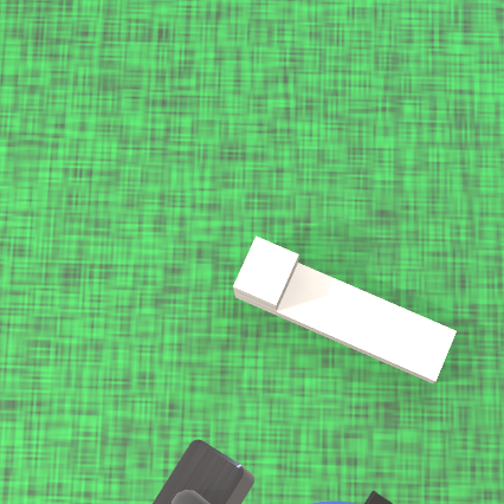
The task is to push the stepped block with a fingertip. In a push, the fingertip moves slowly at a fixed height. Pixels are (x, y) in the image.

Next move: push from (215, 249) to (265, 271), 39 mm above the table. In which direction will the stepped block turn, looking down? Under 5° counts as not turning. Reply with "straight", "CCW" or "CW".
straight
